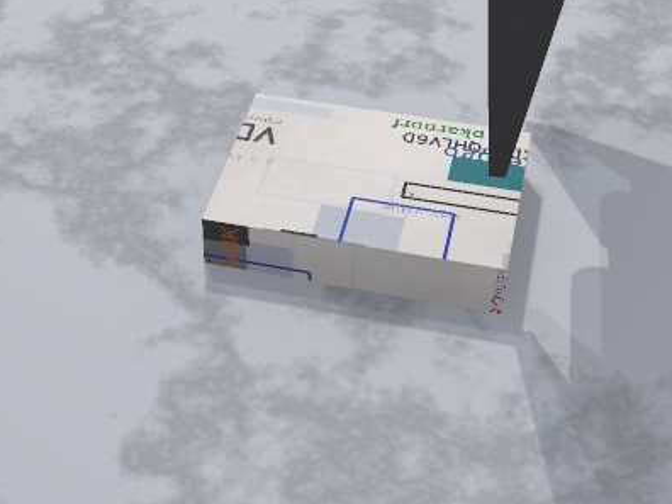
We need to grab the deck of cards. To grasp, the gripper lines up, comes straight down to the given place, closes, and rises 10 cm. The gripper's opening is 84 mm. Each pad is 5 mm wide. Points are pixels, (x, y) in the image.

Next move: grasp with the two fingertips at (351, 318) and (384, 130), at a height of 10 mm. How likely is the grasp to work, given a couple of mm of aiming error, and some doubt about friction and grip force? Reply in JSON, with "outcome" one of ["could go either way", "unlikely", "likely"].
{"outcome": "could go either way"}
